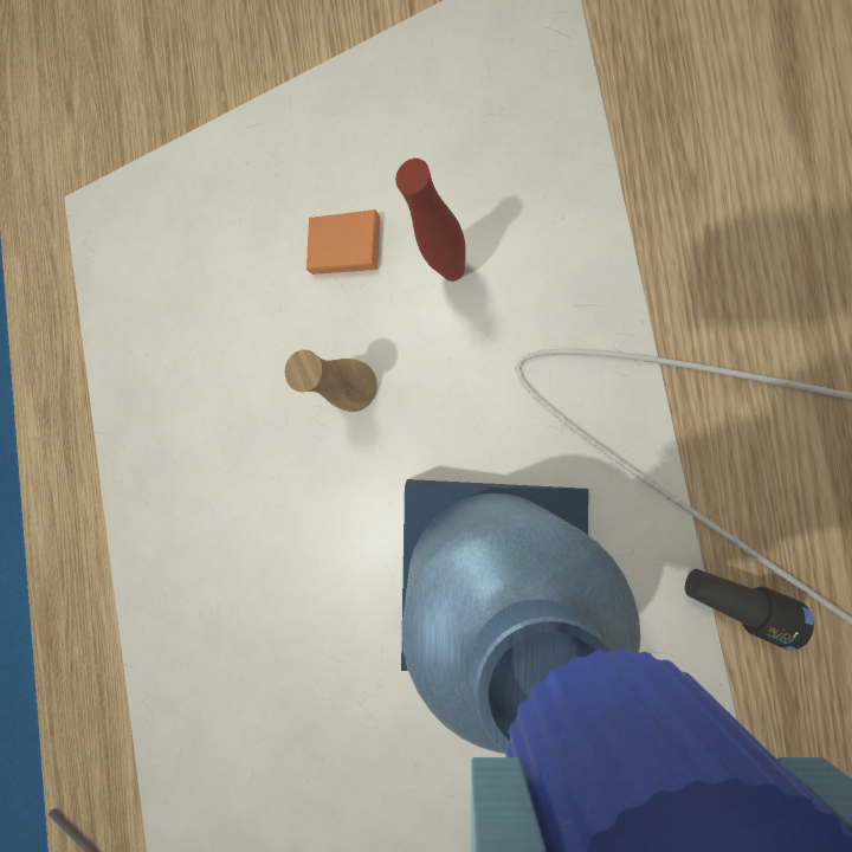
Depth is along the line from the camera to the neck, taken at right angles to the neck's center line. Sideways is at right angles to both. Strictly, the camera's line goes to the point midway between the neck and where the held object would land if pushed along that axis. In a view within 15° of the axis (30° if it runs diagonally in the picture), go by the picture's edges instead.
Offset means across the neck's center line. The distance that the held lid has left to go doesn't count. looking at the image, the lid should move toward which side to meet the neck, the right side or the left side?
the left side
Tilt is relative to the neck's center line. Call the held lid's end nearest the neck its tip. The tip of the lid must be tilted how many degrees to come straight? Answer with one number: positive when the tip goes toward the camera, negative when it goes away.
-3°
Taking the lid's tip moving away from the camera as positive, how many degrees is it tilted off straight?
-3°
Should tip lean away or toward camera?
away
